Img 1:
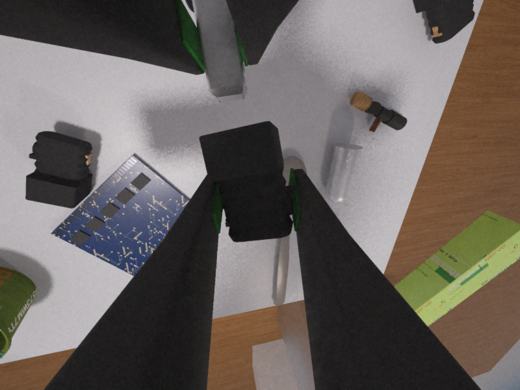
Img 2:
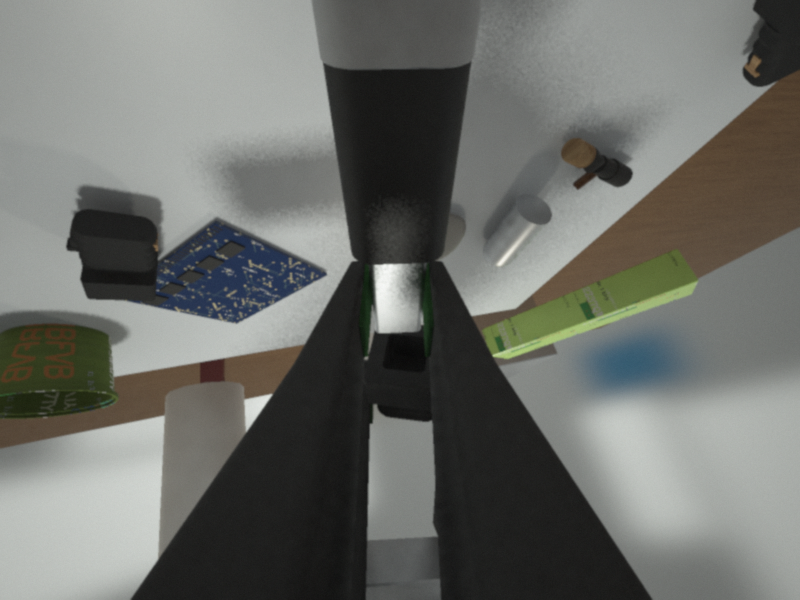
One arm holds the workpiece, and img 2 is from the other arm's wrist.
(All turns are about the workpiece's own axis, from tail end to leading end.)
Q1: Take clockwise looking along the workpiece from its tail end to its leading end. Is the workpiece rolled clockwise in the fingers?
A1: no
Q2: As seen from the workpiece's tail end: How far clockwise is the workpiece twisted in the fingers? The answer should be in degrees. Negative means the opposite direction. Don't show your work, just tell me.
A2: -12
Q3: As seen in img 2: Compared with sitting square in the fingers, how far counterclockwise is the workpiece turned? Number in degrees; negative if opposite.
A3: -12
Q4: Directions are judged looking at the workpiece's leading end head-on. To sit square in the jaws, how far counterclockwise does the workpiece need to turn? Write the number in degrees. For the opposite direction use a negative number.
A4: 12
